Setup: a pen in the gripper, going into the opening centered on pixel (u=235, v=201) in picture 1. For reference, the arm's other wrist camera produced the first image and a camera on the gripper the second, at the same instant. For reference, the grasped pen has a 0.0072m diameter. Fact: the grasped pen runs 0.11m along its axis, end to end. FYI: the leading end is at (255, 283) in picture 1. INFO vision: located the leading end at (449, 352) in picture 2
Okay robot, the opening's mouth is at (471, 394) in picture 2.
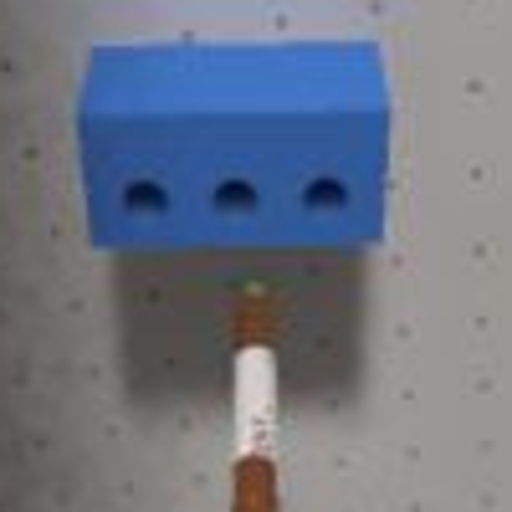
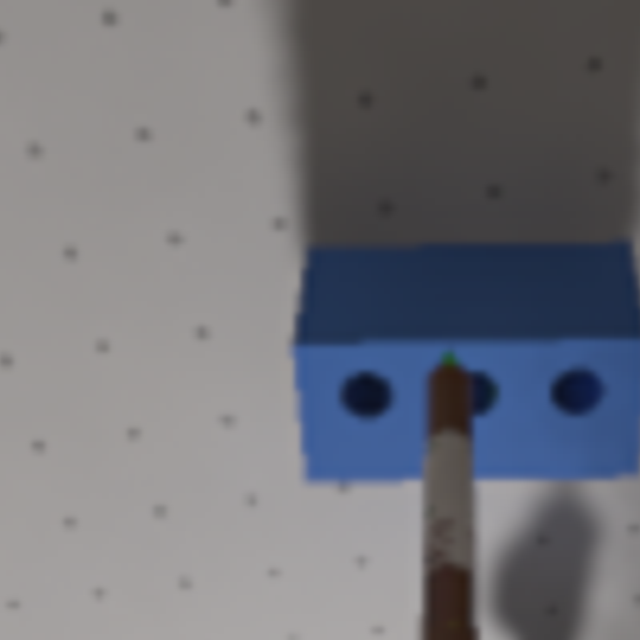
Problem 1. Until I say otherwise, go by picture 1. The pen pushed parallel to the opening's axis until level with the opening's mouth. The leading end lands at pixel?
(255, 261)
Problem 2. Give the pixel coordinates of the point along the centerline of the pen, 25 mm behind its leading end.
(254, 355)
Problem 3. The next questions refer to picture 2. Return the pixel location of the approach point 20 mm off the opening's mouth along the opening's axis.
(473, 462)
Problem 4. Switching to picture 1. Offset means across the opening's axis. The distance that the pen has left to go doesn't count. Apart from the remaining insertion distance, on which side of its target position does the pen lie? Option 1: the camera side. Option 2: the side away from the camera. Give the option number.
2
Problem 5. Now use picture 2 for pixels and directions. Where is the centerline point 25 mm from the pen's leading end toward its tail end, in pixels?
(449, 441)
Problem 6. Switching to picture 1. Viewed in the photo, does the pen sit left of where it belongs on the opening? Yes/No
No
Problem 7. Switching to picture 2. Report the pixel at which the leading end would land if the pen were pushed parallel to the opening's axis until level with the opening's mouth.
(449, 323)
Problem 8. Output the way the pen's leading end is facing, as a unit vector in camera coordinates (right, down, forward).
[0.00, -0.69, 0.73]
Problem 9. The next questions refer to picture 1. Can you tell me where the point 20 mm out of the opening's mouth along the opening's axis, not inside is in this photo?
(234, 252)
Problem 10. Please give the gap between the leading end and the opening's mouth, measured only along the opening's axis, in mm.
8.8
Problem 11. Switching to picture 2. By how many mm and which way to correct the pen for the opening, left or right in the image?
3.6 mm right
